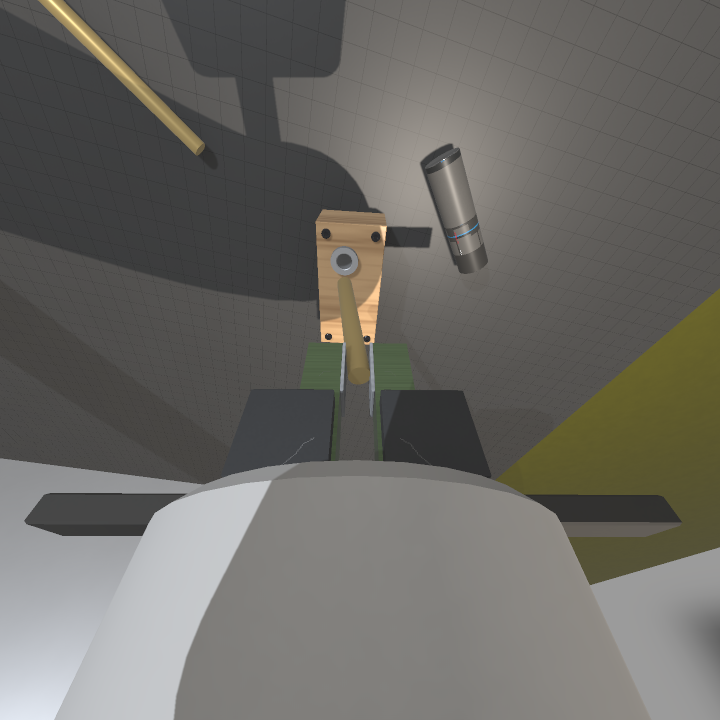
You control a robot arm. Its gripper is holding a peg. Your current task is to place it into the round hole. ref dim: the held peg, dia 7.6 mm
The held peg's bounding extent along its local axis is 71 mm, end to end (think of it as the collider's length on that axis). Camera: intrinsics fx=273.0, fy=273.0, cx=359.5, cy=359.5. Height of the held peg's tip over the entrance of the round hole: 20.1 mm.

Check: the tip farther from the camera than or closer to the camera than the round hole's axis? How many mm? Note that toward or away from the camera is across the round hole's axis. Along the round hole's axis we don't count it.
Farther, 4 mm
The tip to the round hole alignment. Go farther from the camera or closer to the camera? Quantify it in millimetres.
Closer, 4 mm
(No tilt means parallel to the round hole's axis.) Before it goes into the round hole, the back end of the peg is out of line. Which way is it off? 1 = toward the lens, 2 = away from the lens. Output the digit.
1
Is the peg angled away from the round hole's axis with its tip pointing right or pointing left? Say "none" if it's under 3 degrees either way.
Left
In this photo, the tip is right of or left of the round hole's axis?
Right
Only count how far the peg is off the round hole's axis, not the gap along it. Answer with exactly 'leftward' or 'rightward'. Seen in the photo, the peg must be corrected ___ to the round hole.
leftward
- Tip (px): (344, 283)
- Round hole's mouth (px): (344, 261)
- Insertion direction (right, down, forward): [0.03, -0.64, 0.77]
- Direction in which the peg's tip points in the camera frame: [-0.11, -0.63, 0.76]
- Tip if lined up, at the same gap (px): (341, 276)
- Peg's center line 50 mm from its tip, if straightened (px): (335, 339)
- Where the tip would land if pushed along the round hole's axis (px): (346, 269)
